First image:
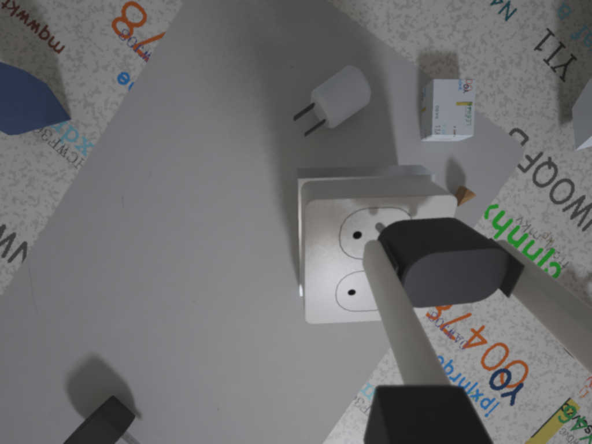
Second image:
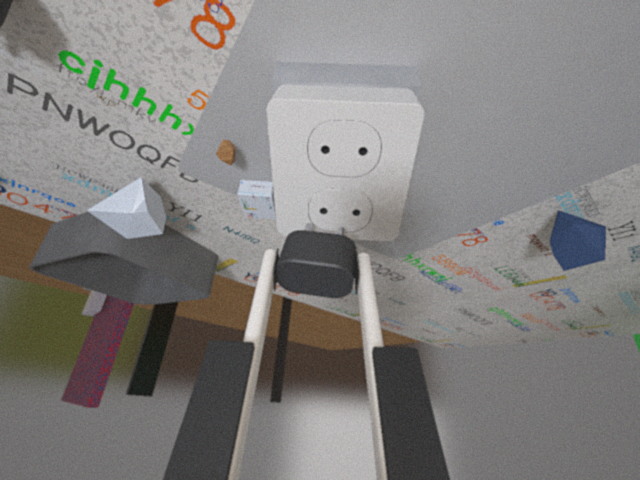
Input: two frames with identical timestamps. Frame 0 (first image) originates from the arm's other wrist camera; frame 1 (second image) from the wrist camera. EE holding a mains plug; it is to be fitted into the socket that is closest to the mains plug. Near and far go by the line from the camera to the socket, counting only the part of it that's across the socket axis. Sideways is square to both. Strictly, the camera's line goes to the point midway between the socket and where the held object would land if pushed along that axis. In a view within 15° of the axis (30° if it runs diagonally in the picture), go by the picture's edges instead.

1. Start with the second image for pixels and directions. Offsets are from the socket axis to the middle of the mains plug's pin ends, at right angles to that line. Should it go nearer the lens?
Yes
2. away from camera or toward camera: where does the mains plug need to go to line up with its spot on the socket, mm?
toward camera, 8.0 mm
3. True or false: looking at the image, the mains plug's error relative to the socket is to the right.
False
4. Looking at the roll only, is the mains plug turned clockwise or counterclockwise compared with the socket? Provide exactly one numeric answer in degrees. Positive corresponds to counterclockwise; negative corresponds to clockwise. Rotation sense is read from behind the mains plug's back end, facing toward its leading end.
-1.0
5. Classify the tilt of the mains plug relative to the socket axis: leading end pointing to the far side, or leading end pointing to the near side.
Near side
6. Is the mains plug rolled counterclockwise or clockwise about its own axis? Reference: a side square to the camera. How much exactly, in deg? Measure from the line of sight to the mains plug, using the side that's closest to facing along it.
7.3 deg counterclockwise
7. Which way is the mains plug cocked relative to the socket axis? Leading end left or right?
Right
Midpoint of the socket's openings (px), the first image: (376, 234)
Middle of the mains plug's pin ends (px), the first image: (398, 224)
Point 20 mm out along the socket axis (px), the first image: (390, 257)
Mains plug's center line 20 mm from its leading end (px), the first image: (420, 246)
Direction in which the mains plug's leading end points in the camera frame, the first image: [-0.13, -0.43, 0.89]
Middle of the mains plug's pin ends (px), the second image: (325, 227)
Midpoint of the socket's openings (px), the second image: (339, 211)
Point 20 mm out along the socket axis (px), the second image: (339, 233)
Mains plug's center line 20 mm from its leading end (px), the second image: (320, 250)
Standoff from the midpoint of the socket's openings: 5.0 mm
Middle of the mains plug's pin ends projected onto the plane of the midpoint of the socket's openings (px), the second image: (325, 222)
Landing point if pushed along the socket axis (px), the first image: (394, 219)
